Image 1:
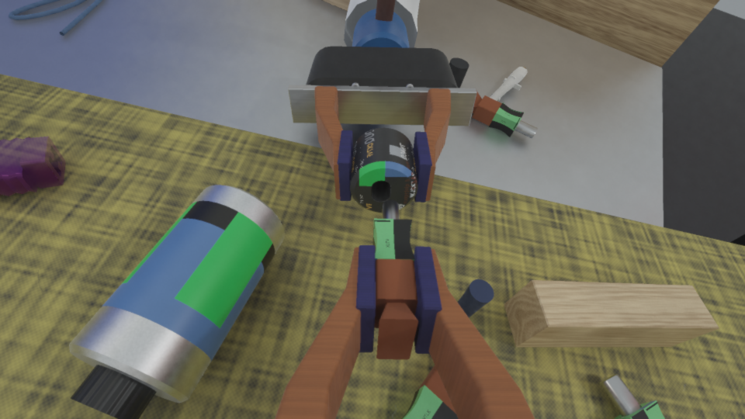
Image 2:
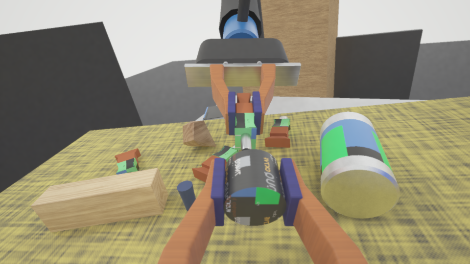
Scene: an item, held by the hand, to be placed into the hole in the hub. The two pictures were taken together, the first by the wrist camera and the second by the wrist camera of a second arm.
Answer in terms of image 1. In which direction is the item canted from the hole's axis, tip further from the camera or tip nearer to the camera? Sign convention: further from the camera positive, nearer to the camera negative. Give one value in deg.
0.0
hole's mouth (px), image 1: (381, 191)
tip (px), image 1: (390, 208)
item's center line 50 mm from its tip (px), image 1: (394, 305)
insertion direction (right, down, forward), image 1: [0.01, -0.70, 0.72]
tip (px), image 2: (246, 154)
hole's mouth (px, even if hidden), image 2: (253, 166)
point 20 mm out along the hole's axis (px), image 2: (251, 146)
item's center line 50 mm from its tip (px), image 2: (244, 115)
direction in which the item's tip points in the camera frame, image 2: [0.00, 0.59, -0.81]
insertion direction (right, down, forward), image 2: [0.00, 0.59, -0.81]
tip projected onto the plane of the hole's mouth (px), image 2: (247, 166)
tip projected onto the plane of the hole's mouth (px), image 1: (389, 191)

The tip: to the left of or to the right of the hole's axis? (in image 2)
left

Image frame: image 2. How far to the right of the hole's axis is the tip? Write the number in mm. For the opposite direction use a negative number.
-4.1
